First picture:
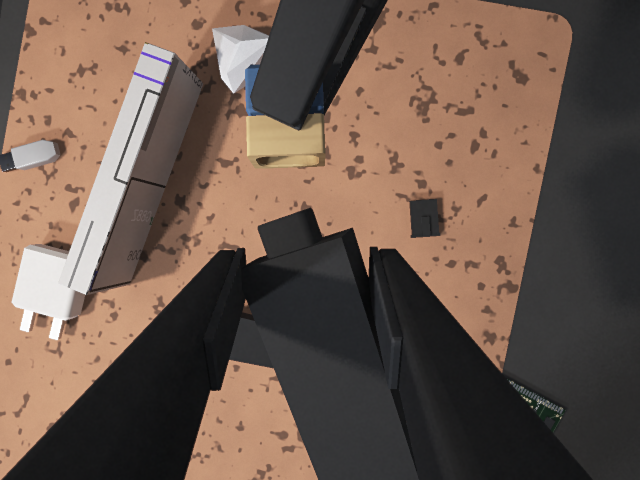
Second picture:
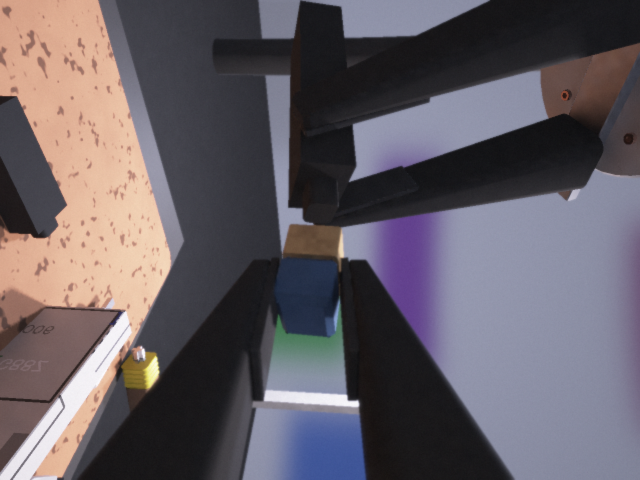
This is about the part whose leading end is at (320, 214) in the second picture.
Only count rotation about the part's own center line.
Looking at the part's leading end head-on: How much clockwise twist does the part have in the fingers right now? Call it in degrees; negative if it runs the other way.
15
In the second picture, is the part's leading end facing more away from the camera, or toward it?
Toward
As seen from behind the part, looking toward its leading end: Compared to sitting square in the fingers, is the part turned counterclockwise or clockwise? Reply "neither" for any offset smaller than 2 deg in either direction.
Counterclockwise
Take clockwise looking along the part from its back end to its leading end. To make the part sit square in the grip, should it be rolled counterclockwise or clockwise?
Clockwise
